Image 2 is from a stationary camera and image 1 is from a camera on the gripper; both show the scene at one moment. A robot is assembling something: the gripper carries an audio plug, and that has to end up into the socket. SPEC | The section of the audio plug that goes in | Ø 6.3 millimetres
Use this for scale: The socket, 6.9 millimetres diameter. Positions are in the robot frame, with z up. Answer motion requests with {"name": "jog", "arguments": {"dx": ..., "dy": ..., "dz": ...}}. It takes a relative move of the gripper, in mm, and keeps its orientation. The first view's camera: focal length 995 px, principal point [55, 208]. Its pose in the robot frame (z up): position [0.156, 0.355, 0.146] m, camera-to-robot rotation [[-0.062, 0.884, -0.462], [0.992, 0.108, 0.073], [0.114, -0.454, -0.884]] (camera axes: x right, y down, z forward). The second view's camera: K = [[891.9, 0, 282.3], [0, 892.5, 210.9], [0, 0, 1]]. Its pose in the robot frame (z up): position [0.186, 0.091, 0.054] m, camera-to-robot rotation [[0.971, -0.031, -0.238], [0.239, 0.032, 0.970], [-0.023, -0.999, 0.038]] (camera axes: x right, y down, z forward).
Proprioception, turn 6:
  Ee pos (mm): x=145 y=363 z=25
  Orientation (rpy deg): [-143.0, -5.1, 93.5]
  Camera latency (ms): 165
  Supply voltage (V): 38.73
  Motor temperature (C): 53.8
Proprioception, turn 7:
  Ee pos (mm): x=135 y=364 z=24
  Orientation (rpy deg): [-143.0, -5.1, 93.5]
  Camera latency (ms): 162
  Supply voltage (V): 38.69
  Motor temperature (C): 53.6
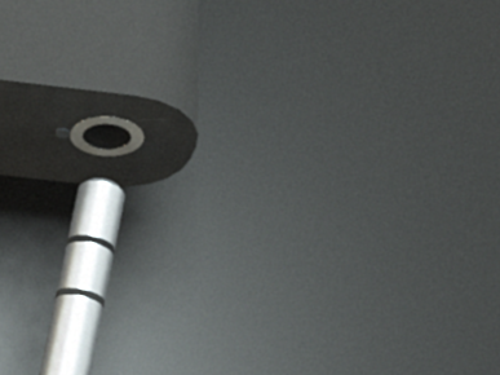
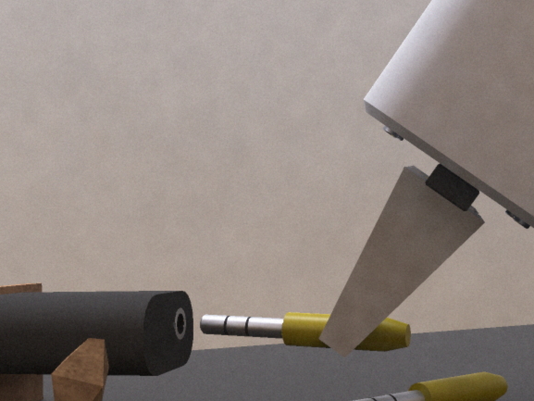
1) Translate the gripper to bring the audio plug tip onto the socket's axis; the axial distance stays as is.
{"name": "jog", "arguments": {"dx": 0, "dy": 0, "dz": 0}}
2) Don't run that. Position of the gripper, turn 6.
x=145 y=363 z=25
